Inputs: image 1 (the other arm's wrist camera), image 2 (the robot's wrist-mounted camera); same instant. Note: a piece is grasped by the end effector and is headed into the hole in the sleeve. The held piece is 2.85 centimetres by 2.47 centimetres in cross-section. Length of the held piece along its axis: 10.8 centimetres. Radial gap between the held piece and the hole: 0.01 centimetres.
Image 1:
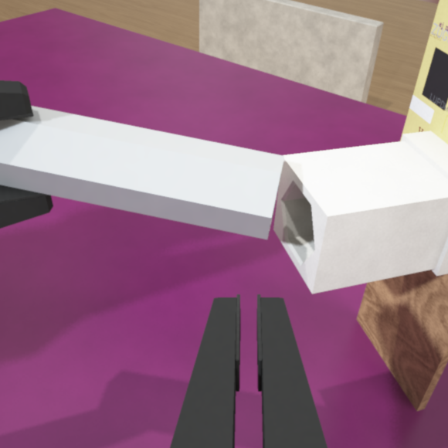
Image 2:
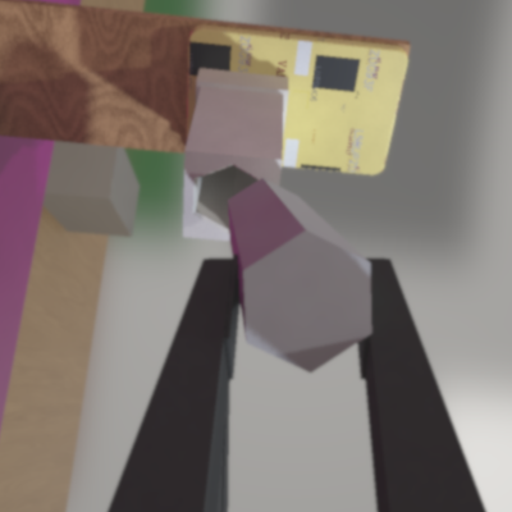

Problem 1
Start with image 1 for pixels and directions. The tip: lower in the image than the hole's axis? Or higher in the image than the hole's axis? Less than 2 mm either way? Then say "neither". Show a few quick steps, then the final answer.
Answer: Tip at (275, 198), hole at (297, 223)
Gap along the axis ≈ 9.3 mm
Pushed straight in, it lands at (301, 194)
Its miss has a component of 28.3 px toward the top of the picture
Scale that way ≈ 2.87 px/mm
Offset = 28.3 / 2.87 = 9.9 mm
So: higher

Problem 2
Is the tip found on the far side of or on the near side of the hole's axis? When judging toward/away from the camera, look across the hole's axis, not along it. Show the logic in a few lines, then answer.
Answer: Image 1: tip at (275, 198), hole at (297, 223)
Image 2: tip at (264, 218), hole at (230, 199)
Let g be the gap along the axis, d the offset away from image 1's camera, and s the offset downward in image 1
s ≈ -9.8 mm
In image 1 it looks 5.6 mm out along the axis: 0.92 g + 0.38 d + 0.01 s = 5.6
In image 2 it looks 4.9 mm out along the axis: 0.58 g - 0.62 d + 0.53 s = 4.9
Solving: g = 9.3 mm, d = -7.6 mm
So: near side

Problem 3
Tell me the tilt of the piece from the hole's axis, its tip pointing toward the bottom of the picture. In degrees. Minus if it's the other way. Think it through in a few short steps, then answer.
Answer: Tip at (275, 198)
50 mm back along its center line: (131, 168)
If it were straight, that would be at (125, 219)
The difference has a component of 53.5 px toward the top of the picture
At about 3.11 px/mm, that's 53.5 / 3.11 = 17.2 mm
Its back end leans asin(17.2 / 50) = 20° that way, so its tip points toward the bottom of the picture
So: 20

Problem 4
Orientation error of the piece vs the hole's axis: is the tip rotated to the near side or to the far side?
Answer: near side

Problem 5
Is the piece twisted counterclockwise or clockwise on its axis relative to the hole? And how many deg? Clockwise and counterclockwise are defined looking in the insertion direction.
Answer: counterclockwise, 7 degrees

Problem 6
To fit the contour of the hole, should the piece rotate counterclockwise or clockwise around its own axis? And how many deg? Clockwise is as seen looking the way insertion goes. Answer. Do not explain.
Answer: clockwise, 7 degrees

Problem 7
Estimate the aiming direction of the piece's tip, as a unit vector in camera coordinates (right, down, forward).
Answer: [0.98, 0.20, -0.04]

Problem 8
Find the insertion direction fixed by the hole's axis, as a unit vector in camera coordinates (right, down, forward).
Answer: [0.94, -0.16, 0.29]

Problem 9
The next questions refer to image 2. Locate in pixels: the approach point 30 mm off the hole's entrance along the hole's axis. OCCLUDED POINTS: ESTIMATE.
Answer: (223, 252)

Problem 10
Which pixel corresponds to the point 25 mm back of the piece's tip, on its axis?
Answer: (270, 230)

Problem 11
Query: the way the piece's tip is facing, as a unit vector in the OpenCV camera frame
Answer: [-0.13, -0.12, 0.98]

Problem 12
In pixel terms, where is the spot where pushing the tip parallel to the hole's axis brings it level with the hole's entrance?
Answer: (264, 202)

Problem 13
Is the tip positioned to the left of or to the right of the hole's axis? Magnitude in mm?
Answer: right, 12.5 mm
